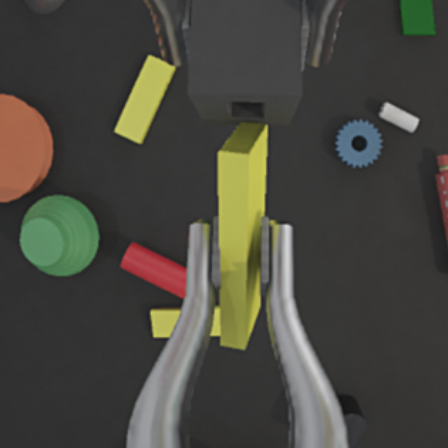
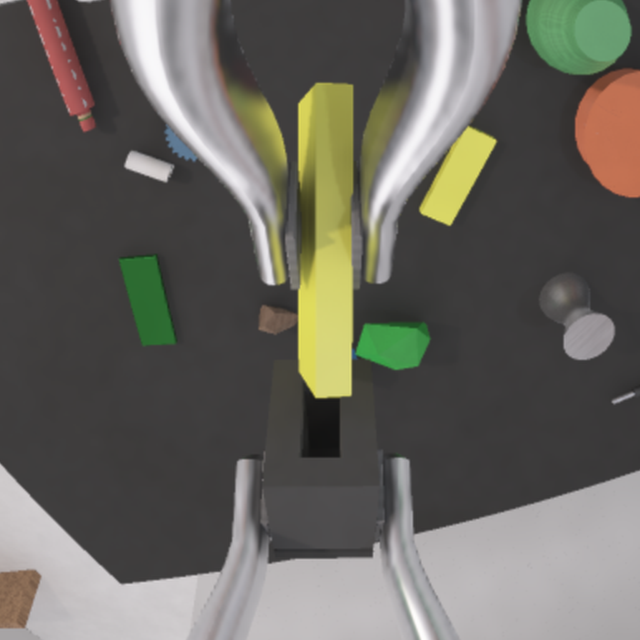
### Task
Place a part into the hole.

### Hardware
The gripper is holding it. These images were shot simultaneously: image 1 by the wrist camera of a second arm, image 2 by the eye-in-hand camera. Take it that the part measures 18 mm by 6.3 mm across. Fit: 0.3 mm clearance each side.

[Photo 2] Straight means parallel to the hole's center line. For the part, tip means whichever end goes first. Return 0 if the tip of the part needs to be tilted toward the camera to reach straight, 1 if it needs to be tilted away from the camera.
1
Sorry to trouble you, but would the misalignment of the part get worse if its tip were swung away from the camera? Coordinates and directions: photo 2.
No
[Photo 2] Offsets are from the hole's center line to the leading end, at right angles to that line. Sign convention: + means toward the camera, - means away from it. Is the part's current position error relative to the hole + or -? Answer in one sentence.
The error is -.
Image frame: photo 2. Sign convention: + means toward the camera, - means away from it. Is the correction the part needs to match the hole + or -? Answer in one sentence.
The correction is +.
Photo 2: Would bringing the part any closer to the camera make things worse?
No
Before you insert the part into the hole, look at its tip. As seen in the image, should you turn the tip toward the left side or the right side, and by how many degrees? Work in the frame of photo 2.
The right side, 2 degrees
